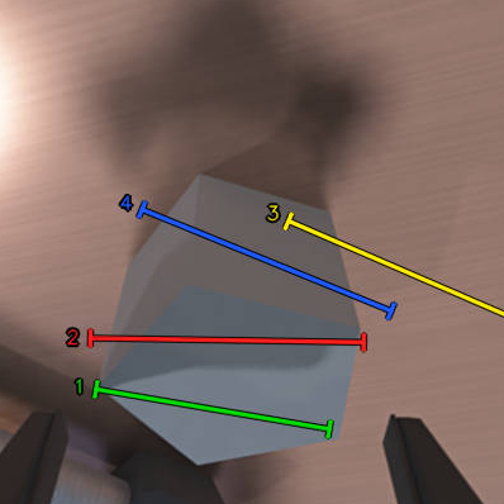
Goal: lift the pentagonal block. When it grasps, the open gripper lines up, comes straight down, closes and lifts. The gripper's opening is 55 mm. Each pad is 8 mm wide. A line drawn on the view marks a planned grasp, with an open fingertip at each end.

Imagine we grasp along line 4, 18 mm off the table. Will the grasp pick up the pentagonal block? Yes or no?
Yes
